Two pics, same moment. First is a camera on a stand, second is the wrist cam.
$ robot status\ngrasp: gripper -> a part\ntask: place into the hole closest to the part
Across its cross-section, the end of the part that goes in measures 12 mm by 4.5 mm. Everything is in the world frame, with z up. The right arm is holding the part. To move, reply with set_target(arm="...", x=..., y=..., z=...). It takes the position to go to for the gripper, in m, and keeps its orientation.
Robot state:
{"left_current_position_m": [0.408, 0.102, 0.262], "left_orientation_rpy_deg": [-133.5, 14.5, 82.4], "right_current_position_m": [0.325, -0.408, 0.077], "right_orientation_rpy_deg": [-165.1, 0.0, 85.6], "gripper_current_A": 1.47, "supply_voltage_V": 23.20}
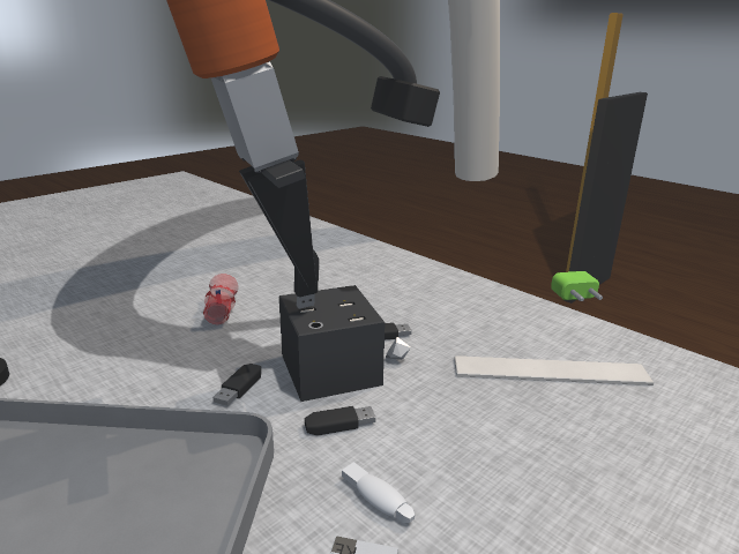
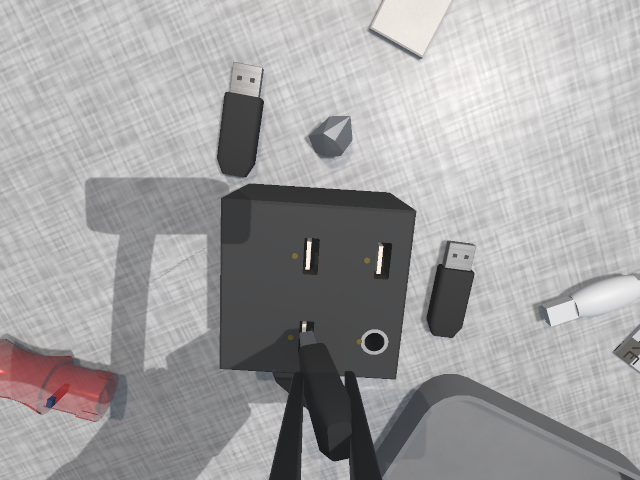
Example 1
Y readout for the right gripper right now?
-0.408
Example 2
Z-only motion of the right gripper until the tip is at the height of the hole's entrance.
set_target(arm="right", x=0.325, y=-0.408, z=0.073)
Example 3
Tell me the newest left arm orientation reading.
[-133.5, 14.5, 82.4]
